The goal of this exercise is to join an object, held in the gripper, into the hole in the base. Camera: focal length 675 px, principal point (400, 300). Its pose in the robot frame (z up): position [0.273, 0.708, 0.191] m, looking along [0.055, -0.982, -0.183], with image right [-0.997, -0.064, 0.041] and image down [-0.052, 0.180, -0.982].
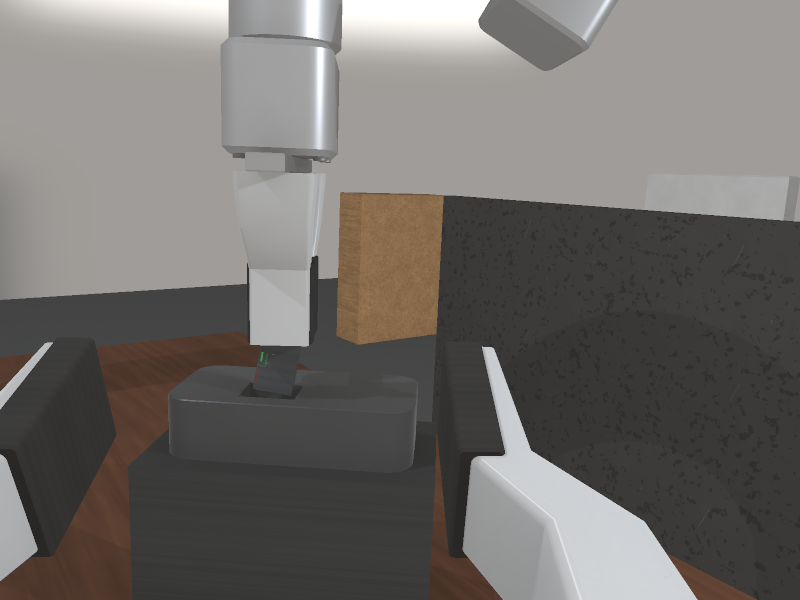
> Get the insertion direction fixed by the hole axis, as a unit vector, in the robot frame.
[0.00, 0.00, -1.00]
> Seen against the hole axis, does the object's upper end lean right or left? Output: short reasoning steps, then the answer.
Leading end at (273, 388)
10 mm back along its center line: (277, 366)
If it were straight, that would be at (273, 365)
The difference has a component of 4.0 px right
At about 2.46 px/mm, that's 4.0 / 2.46 = 1.6 mm
Its upper end leans asin(1.6 / 10) = 9° that way, so its leading end points left
Answer: Right
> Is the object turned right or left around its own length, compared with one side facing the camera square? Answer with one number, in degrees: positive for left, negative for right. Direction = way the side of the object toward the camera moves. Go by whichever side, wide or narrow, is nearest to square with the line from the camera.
4
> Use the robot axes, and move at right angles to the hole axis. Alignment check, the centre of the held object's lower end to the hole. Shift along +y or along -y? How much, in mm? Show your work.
Move right ≈ -0.8 mm, along [-0.97, -0.24, 0.00]
Move farther from the camera ≈ 1.8 mm, along [0.24, -0.97, 0.00]
y: -0.8 × -0.24 + 1.8 × -0.97 = -1.6 mm
Answer: -y, 1.6 mm
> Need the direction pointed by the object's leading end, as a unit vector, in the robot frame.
[0.17, 0.00, -0.99]
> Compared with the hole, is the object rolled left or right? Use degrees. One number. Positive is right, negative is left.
6
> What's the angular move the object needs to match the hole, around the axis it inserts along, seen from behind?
6 degrees clockwise
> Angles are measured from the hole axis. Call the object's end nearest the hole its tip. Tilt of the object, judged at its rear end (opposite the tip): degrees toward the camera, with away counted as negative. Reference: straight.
3°
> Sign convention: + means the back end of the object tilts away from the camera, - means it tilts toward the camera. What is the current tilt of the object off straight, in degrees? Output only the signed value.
-3
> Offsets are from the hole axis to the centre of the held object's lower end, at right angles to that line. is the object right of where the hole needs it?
yes
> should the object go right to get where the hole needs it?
no
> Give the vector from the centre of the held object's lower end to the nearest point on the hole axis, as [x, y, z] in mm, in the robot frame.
[1.2, -1.6, 0.0]
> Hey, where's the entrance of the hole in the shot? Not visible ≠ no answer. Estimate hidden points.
(271, 390)
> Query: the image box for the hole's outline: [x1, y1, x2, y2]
[237, 382, 303, 399]
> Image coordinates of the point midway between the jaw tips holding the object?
(284, 335)
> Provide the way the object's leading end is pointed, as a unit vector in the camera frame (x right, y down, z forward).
[-0.21, 0.96, 0.19]
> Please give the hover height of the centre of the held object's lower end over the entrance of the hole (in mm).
1.5 mm
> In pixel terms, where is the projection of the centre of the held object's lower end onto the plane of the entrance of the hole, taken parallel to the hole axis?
(273, 392)
